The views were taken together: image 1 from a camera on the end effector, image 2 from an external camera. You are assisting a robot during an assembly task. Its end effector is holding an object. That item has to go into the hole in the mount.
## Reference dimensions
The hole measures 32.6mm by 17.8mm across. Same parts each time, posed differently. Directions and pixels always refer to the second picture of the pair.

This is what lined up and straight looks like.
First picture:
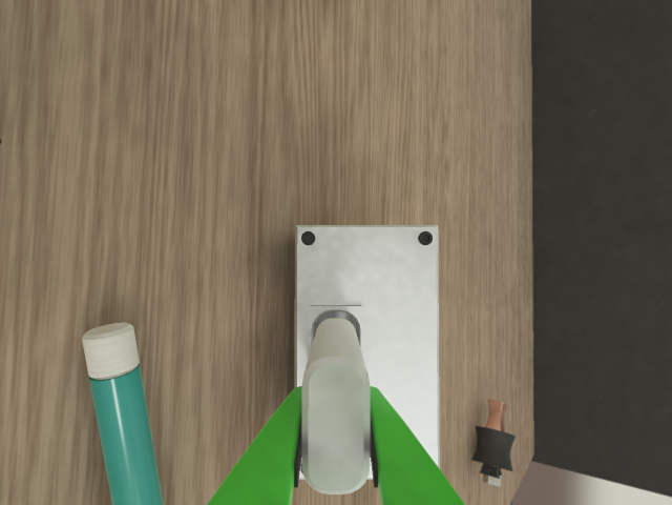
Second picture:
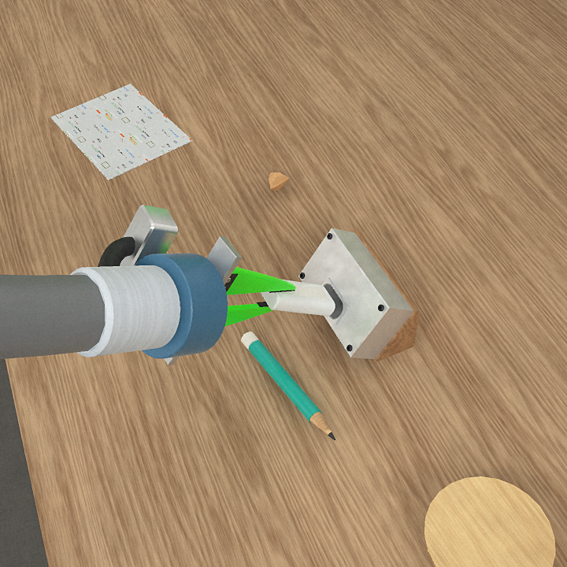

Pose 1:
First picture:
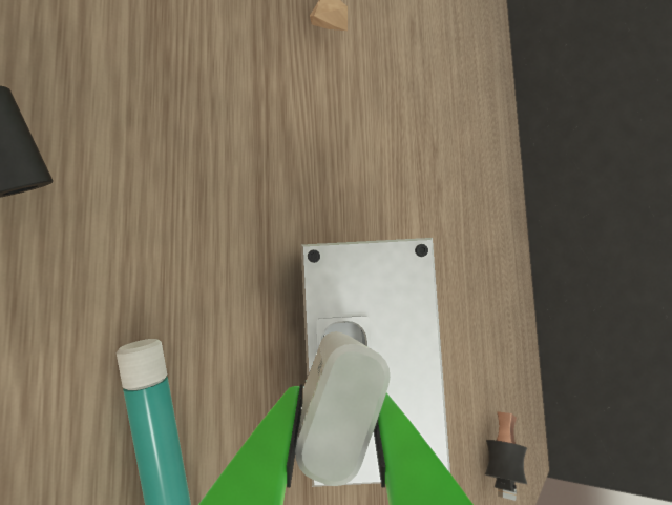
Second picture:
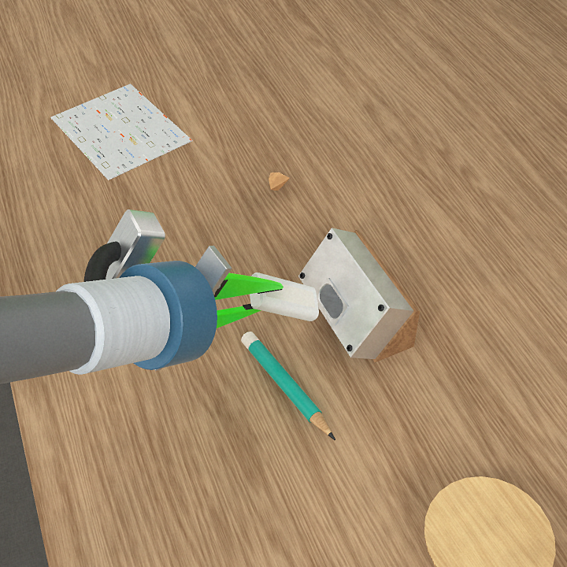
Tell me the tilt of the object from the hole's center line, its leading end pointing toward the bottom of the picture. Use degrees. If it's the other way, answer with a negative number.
+5

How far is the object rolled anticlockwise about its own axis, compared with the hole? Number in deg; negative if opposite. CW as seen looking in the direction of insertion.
-24

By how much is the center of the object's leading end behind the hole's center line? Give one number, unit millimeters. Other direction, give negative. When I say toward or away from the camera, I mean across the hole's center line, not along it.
+3.7

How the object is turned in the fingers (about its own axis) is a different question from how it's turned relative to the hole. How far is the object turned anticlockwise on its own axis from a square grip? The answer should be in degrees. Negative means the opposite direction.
-21
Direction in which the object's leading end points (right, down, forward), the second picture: [0.74, 0.19, 0.64]

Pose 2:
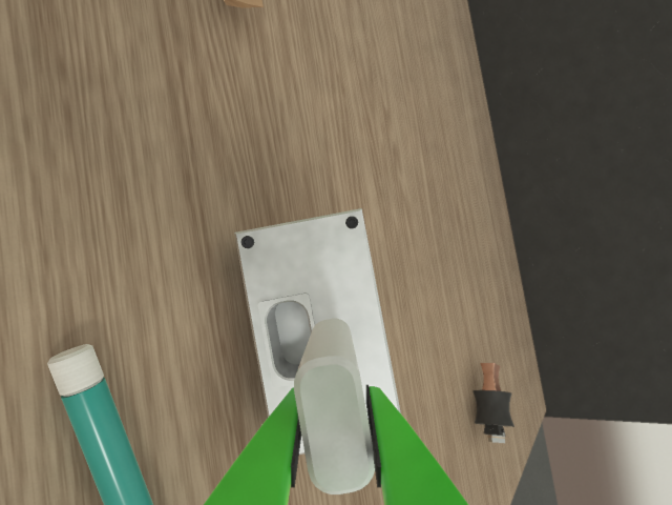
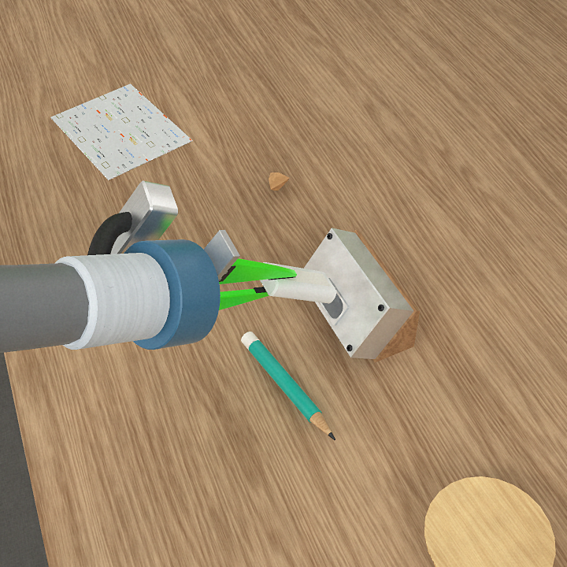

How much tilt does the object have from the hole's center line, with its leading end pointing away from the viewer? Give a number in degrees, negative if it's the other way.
0

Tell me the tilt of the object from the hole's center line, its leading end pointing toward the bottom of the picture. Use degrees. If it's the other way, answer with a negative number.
0

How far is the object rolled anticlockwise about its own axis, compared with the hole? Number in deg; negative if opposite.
-1

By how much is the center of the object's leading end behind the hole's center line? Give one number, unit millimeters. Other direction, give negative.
-15.9

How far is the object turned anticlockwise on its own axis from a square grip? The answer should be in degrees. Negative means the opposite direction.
+10
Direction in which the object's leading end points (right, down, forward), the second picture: [0.76, 0.11, 0.64]

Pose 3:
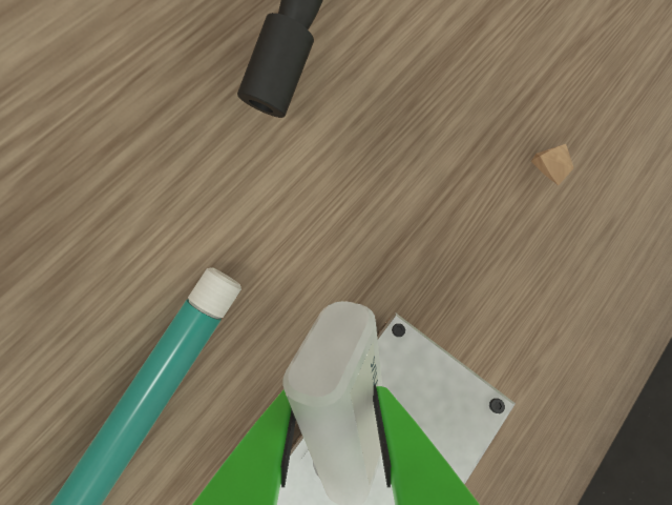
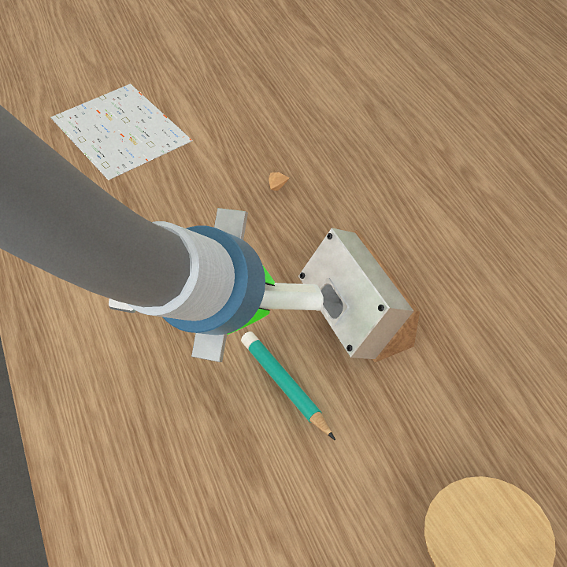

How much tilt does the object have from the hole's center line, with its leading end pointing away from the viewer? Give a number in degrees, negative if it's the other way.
-30

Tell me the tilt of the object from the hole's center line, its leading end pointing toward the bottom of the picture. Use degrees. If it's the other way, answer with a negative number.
-5

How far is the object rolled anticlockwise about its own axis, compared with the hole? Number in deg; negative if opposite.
+17

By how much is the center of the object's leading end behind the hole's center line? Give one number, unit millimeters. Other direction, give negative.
-3.6

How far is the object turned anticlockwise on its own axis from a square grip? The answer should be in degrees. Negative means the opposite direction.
-24
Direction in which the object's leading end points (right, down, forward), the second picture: [0.98, 0.04, 0.17]
